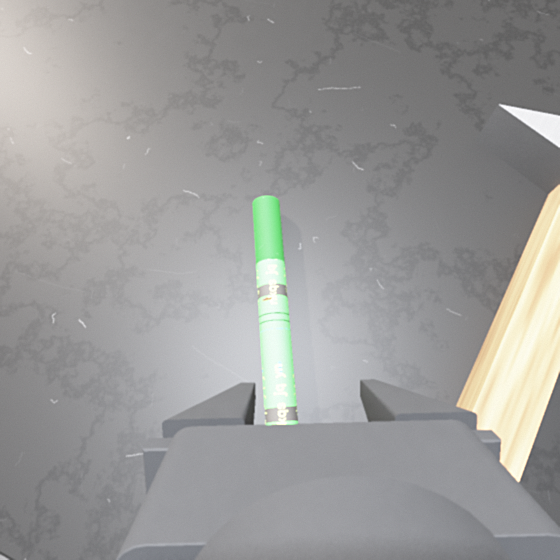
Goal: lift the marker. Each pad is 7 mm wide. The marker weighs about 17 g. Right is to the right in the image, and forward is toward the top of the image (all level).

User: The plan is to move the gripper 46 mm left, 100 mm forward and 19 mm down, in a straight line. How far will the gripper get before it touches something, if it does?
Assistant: All the way
